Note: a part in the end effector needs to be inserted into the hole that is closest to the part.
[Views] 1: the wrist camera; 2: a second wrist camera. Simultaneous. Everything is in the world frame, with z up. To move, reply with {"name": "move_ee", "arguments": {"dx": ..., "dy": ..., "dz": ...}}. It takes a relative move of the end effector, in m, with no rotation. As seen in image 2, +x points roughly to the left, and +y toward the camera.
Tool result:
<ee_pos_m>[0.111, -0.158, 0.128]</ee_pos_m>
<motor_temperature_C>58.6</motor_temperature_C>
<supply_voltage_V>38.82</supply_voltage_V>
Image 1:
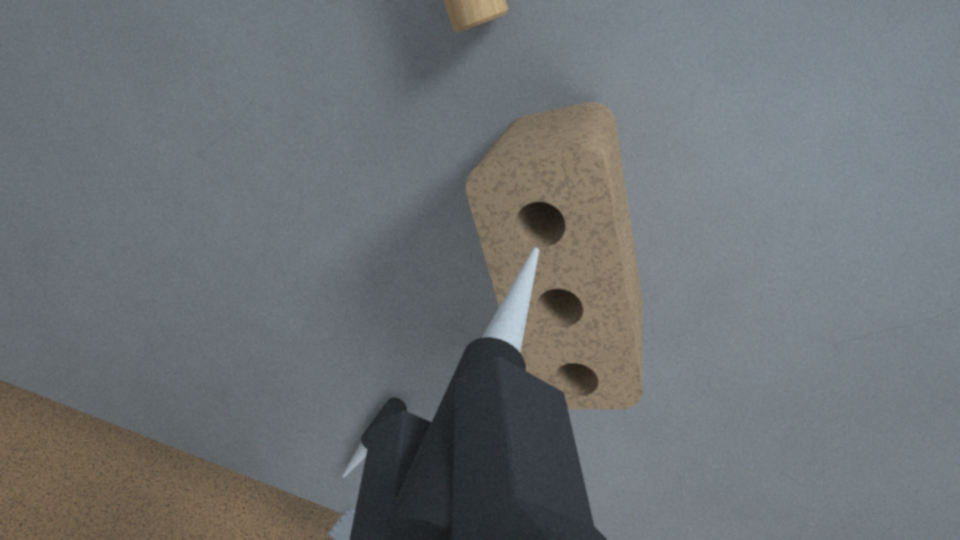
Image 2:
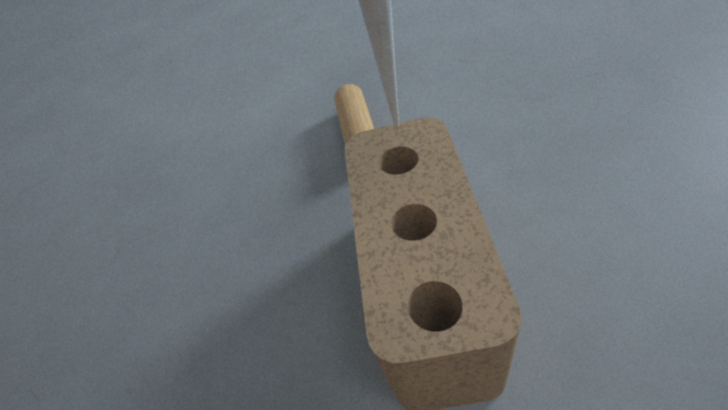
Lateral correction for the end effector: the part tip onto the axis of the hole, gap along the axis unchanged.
{"name": "move_ee", "arguments": {"dx": 0.001, "dy": 0.000, "dz": 0.000}}

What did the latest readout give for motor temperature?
58.6 C
